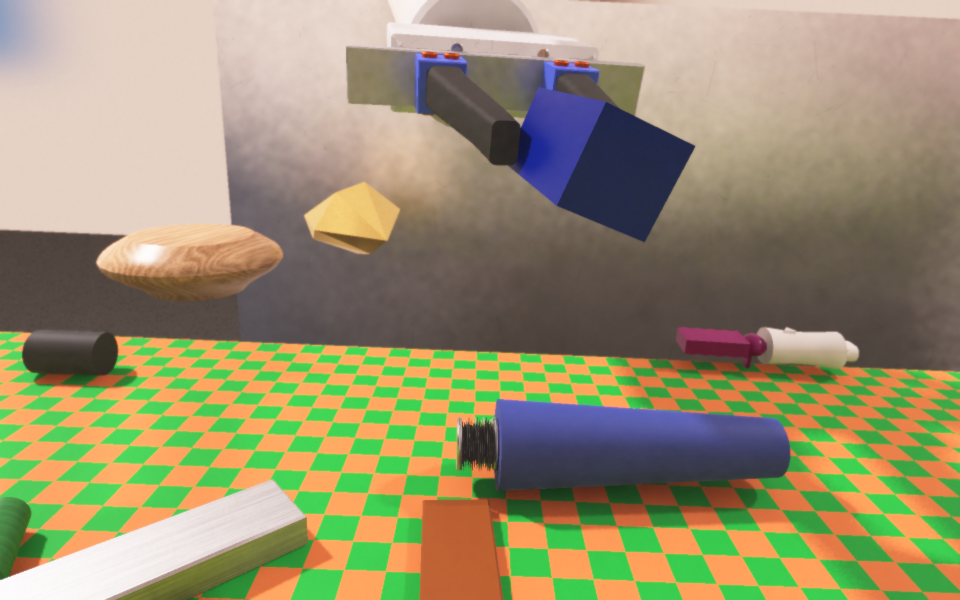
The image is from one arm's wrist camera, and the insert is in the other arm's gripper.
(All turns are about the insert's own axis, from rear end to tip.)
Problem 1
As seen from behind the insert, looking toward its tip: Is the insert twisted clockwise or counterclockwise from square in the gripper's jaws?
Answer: counterclockwise

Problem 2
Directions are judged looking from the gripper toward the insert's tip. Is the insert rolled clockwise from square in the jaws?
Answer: no

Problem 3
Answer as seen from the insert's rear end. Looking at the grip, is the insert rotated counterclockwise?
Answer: yes
